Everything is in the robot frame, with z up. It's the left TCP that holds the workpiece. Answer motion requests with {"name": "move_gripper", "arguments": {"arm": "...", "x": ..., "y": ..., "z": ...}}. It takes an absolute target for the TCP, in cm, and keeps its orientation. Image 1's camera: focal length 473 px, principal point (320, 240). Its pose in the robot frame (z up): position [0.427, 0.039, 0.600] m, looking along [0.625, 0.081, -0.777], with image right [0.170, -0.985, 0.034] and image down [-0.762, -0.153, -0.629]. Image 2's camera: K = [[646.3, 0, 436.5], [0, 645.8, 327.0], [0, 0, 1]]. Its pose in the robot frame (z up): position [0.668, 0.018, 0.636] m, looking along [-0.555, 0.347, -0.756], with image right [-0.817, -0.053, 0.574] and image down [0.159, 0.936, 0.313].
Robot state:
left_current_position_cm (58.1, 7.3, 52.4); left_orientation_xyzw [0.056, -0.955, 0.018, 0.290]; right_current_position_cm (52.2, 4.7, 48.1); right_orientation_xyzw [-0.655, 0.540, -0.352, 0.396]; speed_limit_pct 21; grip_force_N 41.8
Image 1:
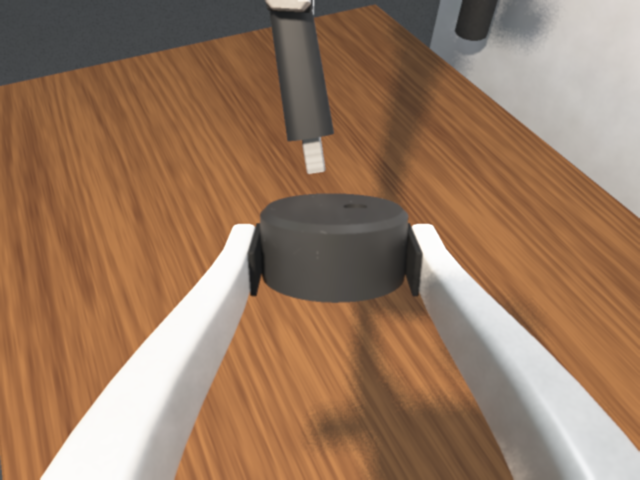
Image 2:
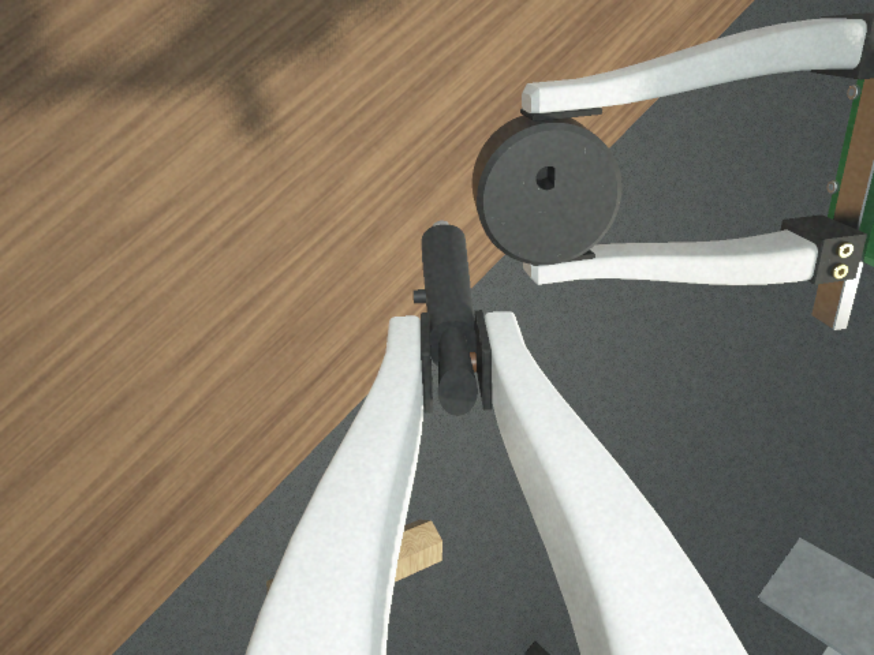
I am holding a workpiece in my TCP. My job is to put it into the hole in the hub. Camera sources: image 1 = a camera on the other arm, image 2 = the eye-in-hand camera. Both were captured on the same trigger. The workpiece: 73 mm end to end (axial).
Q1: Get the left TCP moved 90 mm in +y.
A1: {"name": "move_gripper", "arguments": {"arm": "left", "x": 58.1, "y": 16.3, "z": 52.4}}
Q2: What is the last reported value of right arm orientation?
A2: [-0.655, 0.540, -0.352, 0.396]
